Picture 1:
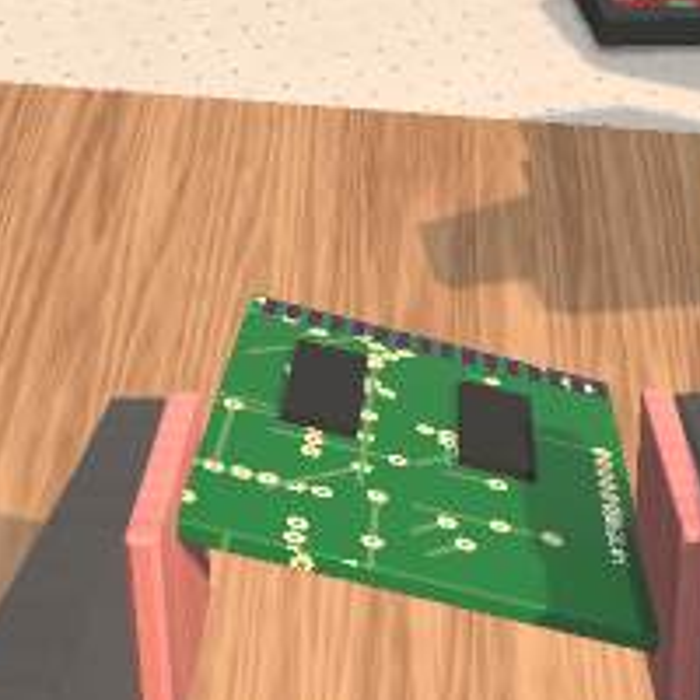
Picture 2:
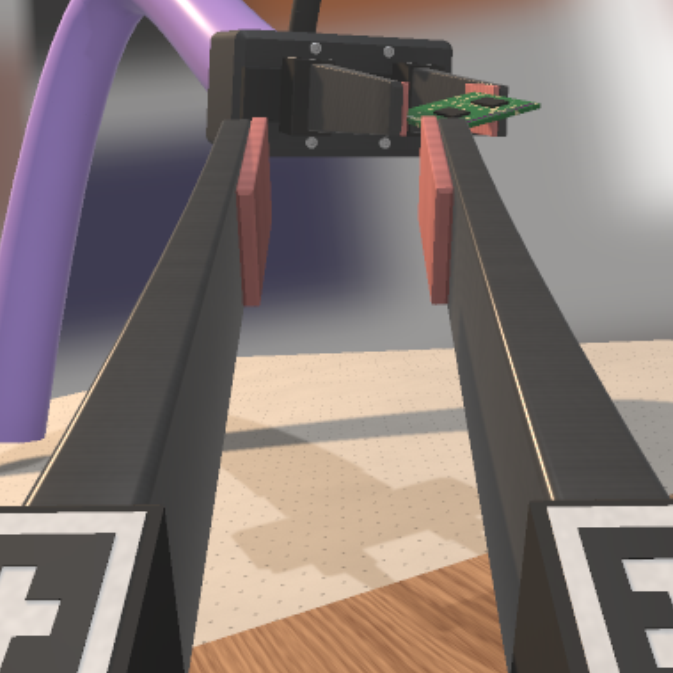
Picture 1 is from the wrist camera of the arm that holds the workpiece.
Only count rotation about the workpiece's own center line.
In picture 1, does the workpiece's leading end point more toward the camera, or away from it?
away
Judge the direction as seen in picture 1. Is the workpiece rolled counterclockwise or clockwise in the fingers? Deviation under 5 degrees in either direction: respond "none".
clockwise
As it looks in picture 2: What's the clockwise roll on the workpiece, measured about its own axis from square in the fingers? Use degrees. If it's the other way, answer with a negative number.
-15
